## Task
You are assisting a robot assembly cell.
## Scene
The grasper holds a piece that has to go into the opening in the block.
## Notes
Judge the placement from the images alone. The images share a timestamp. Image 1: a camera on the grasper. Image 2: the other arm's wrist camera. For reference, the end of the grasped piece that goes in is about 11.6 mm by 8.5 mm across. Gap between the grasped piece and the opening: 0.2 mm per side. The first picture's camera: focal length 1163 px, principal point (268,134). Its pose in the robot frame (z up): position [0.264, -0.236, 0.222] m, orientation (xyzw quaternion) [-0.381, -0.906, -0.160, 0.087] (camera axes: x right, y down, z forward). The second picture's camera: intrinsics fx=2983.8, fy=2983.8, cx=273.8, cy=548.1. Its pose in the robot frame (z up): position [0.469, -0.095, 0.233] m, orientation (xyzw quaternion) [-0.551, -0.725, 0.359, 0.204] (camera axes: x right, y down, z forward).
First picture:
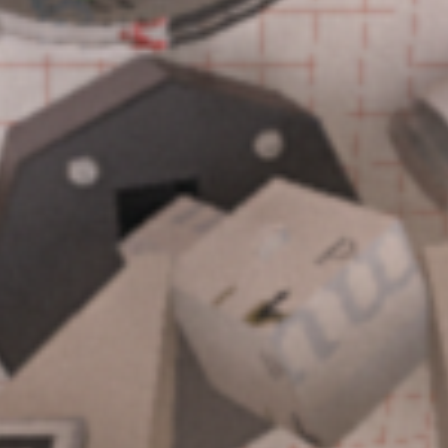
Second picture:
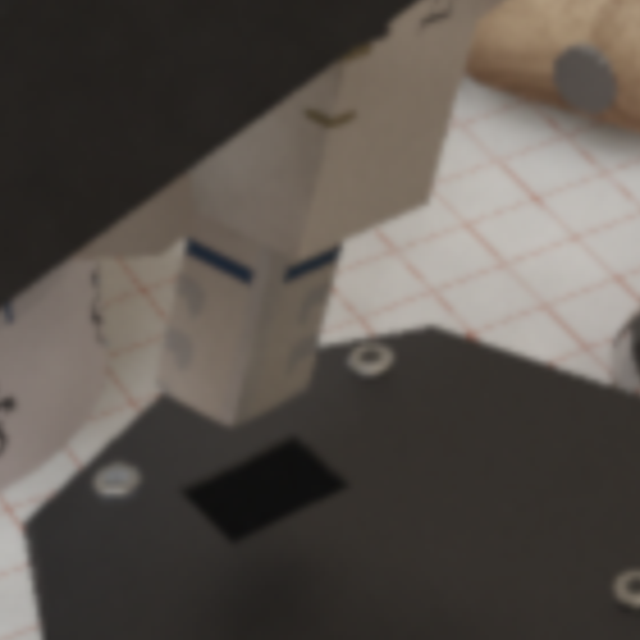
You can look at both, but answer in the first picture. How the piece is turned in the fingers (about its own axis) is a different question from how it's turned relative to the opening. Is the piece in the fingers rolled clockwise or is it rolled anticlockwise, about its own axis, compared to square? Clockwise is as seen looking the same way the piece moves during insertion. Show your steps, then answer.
Across its tip, its midline runs from (131,268) to (191,221)
Square in the fingers, that would run from (127,253) to (194,235)
So it's rolled about 24° anticlockwise
Answer: anticlockwise

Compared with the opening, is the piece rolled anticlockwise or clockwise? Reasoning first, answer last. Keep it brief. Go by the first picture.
Across its tip, its midline runs from (131,268) to (191,221)
Matched to the opening, that would run from (127,255) to (194,234)
So it's rolled about 22° anticlockwise
Answer: anticlockwise

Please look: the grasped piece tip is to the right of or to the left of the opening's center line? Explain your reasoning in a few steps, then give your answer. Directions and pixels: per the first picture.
Tip at (161,244), opening at (159,213)
Gap along the axis ≈ 12.5 mm
Pushed straight in, it lands at (145,218)
Its miss has a component of 14.2 px to the left
Scale that way ≈ 6.66 px/mm
Offset = 14.2 / 6.66 = 2.1 mm
Answer: left

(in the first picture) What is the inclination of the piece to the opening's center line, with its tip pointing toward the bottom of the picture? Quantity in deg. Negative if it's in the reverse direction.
1

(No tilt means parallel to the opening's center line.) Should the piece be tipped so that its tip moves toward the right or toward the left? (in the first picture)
Its tip should move toward the right.

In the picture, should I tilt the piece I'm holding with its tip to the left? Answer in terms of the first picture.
No
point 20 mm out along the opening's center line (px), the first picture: (188,257)
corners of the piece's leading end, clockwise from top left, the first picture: (118,245), (179,198), (202,243), (143,290)
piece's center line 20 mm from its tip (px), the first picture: (246,283)
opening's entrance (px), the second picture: (264,487)
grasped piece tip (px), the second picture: (230,390)
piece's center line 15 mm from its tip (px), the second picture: (266,238)
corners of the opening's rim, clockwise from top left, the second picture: (181,489), (293,435), (346,485), (233,540)
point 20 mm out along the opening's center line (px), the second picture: (240,311)
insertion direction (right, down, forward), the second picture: [0.10, 0.75, 0.66]
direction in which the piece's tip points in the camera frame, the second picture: [-0.21, 0.84, 0.50]
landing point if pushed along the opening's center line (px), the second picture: (245,499)

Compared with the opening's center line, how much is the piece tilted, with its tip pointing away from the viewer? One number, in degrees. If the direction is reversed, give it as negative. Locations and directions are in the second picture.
-9

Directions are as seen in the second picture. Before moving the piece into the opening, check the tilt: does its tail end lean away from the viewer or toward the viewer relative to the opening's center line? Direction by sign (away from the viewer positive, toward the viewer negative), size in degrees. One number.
9
